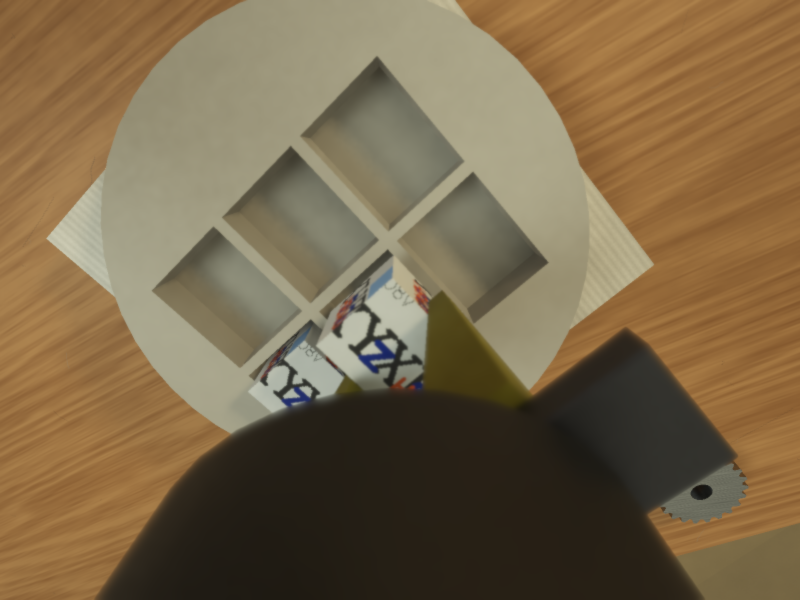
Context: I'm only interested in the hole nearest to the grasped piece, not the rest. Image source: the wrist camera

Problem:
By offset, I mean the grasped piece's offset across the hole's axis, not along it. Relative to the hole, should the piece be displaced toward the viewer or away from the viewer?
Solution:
Away from the viewer
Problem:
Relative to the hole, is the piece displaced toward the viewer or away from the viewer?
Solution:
Toward the viewer
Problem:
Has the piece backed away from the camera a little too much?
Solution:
No
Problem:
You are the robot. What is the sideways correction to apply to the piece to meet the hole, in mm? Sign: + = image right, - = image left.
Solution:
-2 mm
